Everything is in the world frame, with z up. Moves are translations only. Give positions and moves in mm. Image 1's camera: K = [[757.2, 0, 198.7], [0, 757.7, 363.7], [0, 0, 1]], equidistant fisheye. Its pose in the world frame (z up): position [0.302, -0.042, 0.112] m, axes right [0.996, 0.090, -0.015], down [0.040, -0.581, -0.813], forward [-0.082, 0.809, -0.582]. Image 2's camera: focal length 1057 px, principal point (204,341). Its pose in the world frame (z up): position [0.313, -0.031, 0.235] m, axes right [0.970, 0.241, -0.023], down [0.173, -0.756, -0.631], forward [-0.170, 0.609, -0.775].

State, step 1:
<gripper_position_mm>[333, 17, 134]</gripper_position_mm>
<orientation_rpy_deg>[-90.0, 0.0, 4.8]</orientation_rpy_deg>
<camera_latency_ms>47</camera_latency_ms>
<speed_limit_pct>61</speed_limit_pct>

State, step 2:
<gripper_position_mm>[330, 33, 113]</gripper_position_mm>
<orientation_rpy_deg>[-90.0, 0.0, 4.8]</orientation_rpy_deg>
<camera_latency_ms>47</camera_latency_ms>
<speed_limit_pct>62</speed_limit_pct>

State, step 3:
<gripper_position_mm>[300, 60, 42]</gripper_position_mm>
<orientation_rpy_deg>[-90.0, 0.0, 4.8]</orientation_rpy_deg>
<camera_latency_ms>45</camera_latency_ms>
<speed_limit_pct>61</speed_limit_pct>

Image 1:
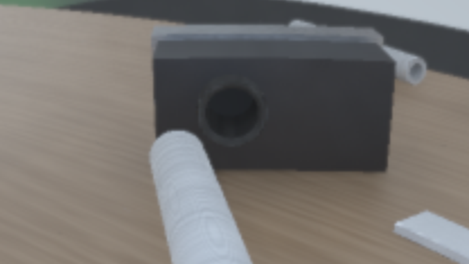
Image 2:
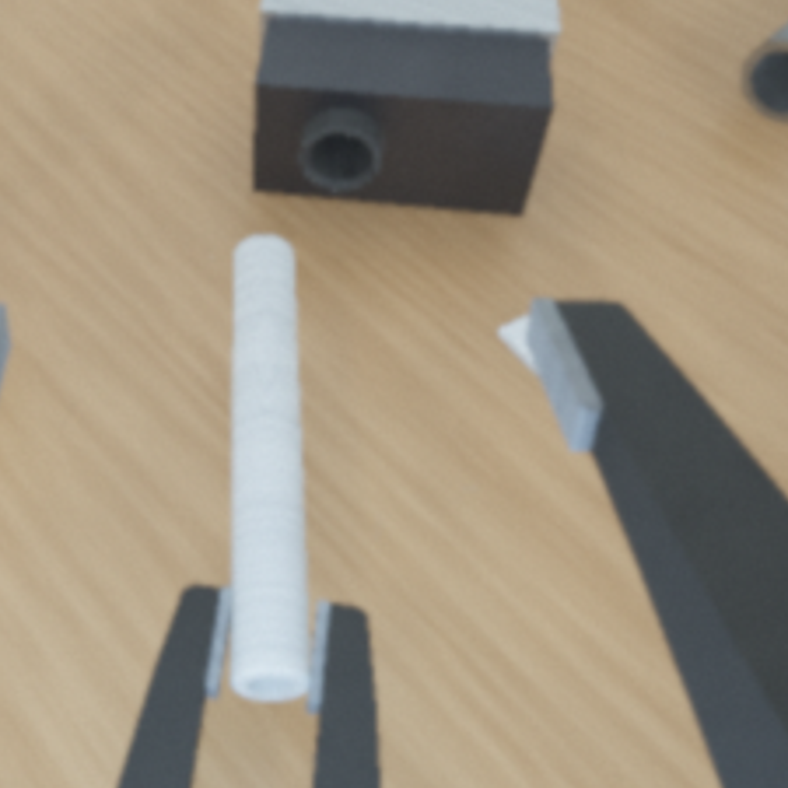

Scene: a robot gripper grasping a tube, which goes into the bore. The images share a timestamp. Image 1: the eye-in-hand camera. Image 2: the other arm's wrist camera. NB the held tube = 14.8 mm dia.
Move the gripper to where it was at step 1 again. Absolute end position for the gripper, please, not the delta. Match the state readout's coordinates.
[333, 17, 134]
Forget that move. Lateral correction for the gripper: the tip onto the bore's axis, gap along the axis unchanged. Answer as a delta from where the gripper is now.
[16, 1, 0]
